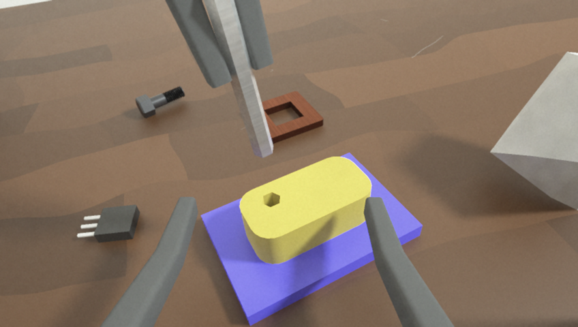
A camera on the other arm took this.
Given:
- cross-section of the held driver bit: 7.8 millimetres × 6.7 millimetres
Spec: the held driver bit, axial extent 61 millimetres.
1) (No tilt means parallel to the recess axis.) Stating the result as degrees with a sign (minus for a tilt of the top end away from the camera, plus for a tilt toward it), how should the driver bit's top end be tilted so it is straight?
-2°
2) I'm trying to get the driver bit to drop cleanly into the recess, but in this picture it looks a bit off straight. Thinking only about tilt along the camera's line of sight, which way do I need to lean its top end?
Away from the camera
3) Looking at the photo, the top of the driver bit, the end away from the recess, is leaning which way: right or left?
left
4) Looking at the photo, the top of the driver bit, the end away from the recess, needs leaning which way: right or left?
right
